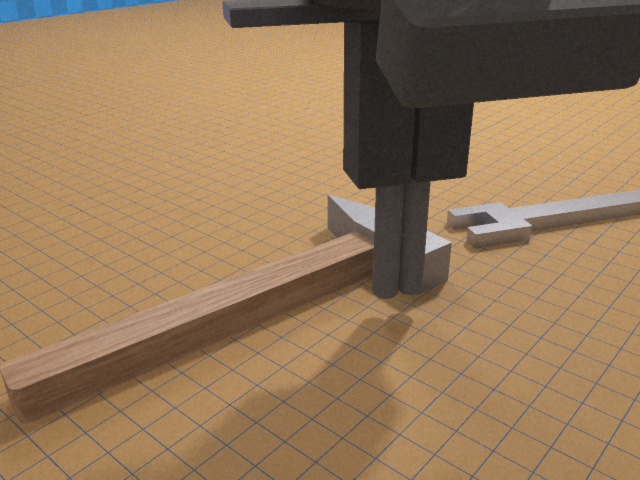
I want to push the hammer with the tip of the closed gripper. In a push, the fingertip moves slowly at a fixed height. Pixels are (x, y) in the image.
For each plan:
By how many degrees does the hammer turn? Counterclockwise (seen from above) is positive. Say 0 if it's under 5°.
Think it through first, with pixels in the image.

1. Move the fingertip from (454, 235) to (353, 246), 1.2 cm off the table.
Center of mass: (369, 250)
Looking along the push, its line passes 0.1 cm right of the center of mass.
That leaves almost no lever to turn it.
Answer: 0
